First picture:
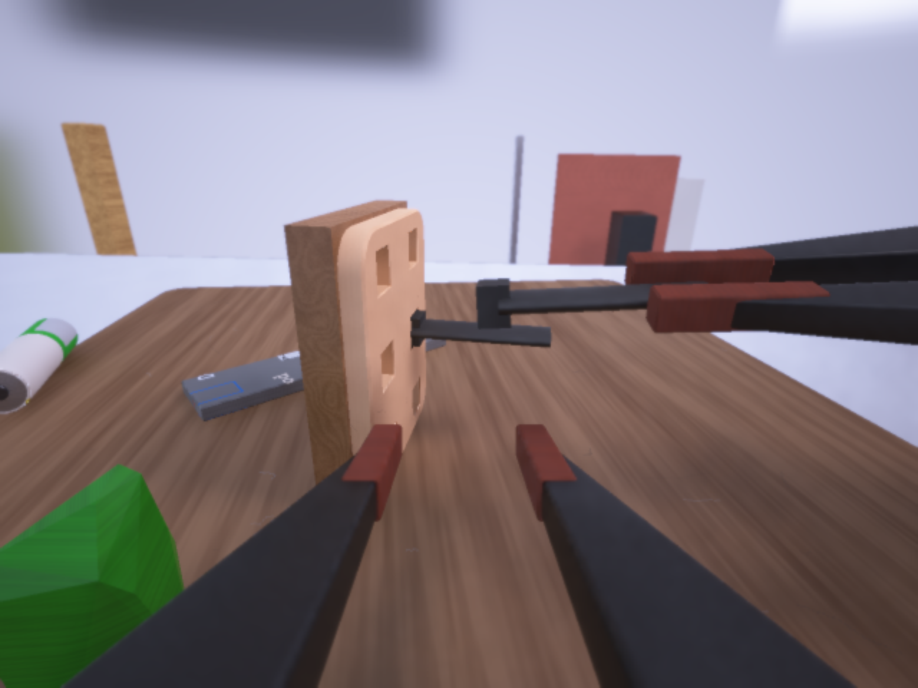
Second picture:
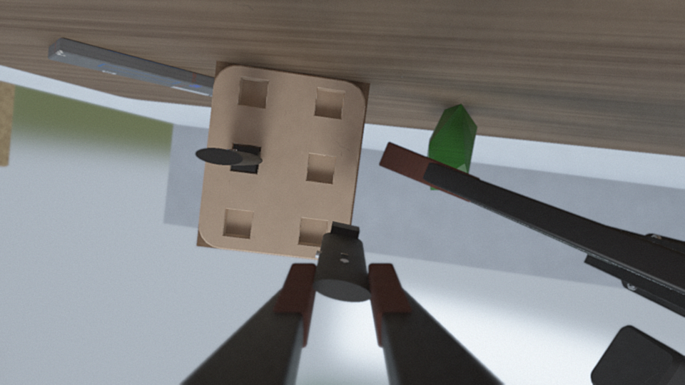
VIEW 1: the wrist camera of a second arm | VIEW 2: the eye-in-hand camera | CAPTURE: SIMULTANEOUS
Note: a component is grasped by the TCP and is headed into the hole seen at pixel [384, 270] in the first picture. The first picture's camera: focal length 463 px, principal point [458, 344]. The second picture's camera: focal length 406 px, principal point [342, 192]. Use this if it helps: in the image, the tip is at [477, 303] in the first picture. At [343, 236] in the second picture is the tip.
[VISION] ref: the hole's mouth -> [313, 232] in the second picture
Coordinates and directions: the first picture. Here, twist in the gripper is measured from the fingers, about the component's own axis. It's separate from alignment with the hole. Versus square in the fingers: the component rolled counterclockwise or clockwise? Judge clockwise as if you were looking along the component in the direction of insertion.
Clockwise

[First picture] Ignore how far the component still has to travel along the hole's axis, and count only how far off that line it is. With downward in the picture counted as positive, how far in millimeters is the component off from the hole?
+7.7 mm

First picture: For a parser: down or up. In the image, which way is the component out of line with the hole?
down

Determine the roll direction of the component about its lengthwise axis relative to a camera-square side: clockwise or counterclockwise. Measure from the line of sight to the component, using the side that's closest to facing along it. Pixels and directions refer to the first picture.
Counterclockwise

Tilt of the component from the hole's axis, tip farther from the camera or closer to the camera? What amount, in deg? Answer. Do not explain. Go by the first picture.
Closer, 2.0 degrees

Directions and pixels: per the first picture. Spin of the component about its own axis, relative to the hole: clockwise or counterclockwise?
Clockwise

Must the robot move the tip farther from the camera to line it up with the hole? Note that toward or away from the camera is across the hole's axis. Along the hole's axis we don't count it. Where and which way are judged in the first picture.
Yes

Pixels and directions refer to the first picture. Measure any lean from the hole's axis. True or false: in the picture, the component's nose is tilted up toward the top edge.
False

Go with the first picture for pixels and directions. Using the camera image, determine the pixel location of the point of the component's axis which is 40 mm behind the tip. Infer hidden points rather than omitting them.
[635, 296]

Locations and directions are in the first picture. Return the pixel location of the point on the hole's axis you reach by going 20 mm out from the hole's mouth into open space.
[452, 273]

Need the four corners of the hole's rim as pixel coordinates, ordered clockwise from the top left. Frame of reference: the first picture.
[376, 252], [389, 244], [391, 285], [378, 297]

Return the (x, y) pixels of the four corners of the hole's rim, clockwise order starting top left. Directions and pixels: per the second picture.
[301, 217], [327, 221], [324, 247], [298, 243]

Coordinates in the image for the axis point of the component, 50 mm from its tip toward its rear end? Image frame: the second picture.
[342, 281]

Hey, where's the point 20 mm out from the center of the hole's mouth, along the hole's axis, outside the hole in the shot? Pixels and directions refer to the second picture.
[312, 240]

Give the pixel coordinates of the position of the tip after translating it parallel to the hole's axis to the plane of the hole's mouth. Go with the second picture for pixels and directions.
[339, 225]

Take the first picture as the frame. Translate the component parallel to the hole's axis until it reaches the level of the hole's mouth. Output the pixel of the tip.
[371, 297]

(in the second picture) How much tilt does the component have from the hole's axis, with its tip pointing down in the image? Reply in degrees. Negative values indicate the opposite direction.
-4.6

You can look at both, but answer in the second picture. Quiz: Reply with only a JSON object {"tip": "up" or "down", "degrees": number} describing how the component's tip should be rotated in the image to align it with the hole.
{"tip": "down", "degrees": 4.6}
